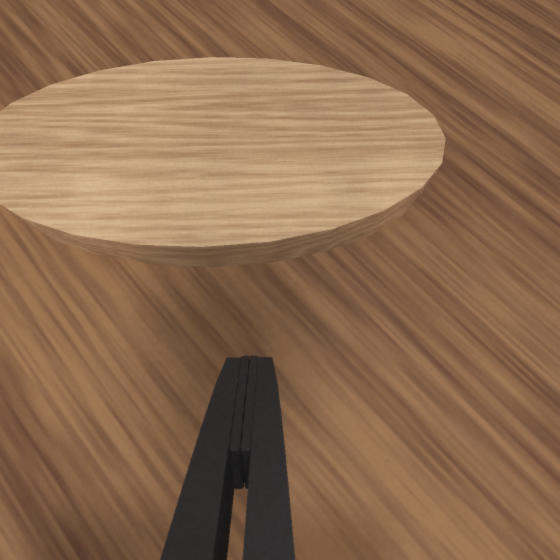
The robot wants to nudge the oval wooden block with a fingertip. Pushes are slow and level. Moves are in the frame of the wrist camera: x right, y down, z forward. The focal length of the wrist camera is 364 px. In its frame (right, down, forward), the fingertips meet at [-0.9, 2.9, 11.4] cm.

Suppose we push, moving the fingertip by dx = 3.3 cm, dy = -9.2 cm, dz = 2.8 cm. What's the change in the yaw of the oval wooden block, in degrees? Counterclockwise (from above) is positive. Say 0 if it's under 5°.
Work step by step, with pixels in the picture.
The push goes from [251, 373] to [340, 120].
In the picture, it goes mostly up.
The center of mass is at [211, 160].
The push's line passes right of the center of mass.
Pushing up, right of the center of mass, turns it counterclockwise.
Answer: 34
